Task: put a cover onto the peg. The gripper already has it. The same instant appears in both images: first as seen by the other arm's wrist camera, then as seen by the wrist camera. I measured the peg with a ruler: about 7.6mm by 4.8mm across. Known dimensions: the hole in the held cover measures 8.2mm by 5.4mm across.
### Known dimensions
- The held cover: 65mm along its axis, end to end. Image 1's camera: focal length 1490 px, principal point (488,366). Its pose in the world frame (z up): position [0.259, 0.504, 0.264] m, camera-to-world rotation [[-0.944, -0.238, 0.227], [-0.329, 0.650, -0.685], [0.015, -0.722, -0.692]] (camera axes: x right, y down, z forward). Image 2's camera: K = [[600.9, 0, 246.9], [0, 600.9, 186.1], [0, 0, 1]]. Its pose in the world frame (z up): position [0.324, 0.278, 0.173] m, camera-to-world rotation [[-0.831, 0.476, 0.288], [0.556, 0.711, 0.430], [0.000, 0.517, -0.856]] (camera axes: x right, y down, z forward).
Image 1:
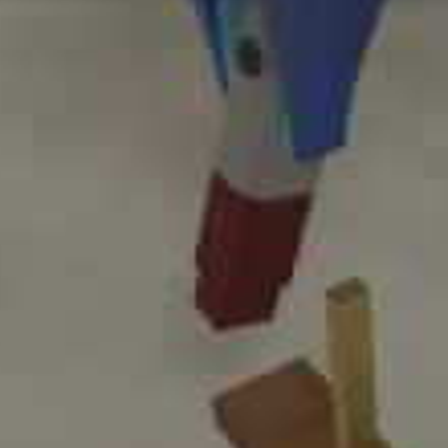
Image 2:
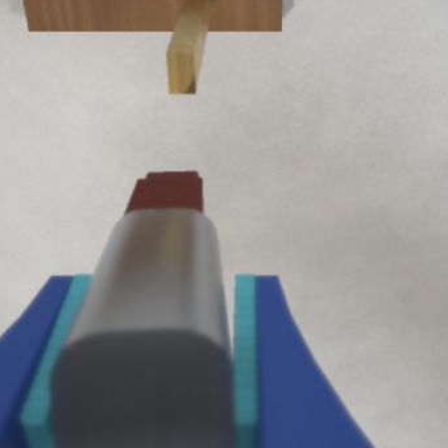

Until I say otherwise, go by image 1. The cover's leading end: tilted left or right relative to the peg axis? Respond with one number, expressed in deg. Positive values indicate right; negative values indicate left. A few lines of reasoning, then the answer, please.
Leading end at (232,311)
30 mm back along its center line: (264,178)
If it were straight, that would be at (214,182)
The difference has a component of 49.5 px right
At about 5.78 px/mm, that's 49.5 / 5.78 = 8.6 mm
Its rear end leans asin(8.6 / 30) = 17° that way, so its leading end points left
=> -17
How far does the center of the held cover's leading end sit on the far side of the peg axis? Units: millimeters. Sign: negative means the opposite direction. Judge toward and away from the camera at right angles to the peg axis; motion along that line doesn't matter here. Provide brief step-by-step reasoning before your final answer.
Image 1: leading end at (232,311), peg at (347,289)
Image 2: leading end at (173,203), peg at (181,73)
Let g be the gap along the axis, d the offset away from image 1's camera, and s the offset to the right in image 1
s ≈ -22.1 mm
In image 1 it looks -2.8 mm out along the axis: 0.76 g + 0.65 d + 0.03 s = -2.8
In image 2 it looks 4.9 mm across the axis (right is positive): -0.98 d + 0.18 s = 4.9
Solving: g = 4.9 mm, d = -9.1 mm
=> -9.1
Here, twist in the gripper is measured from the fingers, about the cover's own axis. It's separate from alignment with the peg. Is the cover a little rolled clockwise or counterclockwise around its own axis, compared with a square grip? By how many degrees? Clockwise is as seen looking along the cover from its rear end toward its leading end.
1 deg counterclockwise
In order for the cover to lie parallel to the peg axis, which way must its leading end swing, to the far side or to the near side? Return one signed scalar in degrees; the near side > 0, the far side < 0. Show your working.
If it were straight, the cover would be seen about 49° from end-on
It's seen about 53° from end-on
Its rear end leans 53 - 49 = 4° to the far side, so its leading end points to the near side
=> -4
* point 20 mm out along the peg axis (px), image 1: (341,208)
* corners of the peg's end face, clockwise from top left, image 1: (324,290), (356,276), (370,288), (337,303)
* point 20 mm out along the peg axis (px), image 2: (168,122)
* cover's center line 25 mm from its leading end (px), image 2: (167,250)
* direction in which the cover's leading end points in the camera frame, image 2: [-0.08, -0.26, 0.96]
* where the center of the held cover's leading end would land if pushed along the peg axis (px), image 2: (176,189)
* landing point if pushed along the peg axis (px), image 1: (235,331)
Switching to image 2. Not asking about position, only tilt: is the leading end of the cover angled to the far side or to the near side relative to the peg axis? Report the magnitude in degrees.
17 deg to the far side
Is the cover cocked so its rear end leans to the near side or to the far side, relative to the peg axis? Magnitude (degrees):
17 deg to the near side
